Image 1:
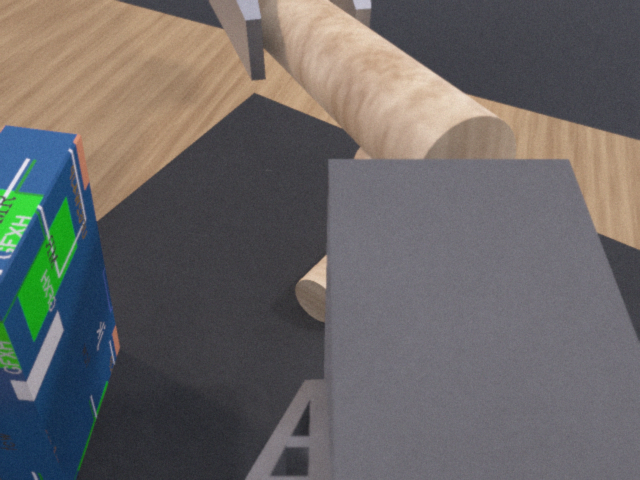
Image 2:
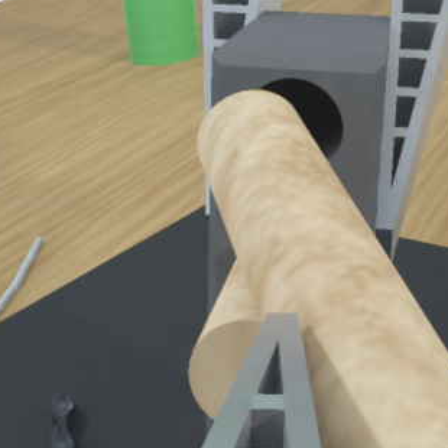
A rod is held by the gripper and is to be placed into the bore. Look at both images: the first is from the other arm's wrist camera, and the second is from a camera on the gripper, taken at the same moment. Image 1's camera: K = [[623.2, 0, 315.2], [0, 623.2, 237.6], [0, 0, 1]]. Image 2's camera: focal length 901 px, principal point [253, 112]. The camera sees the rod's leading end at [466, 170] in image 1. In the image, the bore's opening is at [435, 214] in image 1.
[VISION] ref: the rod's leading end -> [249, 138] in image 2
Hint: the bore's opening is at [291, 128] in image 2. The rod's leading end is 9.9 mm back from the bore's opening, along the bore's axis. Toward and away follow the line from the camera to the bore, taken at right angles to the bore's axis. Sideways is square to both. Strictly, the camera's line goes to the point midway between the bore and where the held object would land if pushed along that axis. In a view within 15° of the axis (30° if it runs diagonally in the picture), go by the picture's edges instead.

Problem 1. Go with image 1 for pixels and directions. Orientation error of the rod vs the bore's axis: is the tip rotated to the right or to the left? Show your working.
Tip at [466, 170]
50 mm back along its center line: [341, 65]
If it were straight, that would be at [431, 11]
The difference has a component of 98.1 px to the left
At about 4.55 px/mm, that's 98.1 / 4.55 = 21.6 mm
Its back end leans asin(21.6 / 50) = 26° that way, so its tip points to the right
So: Right

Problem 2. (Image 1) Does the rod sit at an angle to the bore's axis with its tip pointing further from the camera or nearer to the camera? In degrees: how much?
5 degrees nearer

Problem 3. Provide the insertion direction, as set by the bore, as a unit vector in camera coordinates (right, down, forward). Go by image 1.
[0.00, 0.77, -0.64]

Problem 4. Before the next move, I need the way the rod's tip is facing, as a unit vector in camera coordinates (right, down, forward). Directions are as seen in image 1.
[0.39, 0.56, -0.73]

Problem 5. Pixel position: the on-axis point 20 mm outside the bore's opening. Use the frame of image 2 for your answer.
[277, 157]

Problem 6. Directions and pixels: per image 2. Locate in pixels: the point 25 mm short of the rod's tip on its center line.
[285, 210]

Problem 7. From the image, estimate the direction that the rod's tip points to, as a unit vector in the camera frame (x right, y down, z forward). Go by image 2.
[-0.23, -0.43, 0.87]

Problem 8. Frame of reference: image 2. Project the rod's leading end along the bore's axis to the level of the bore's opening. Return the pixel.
[258, 125]

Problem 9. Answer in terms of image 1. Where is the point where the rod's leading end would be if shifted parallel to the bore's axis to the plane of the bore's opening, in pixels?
[476, 213]

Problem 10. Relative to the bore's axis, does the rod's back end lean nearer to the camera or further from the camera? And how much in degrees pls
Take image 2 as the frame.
0 degrees
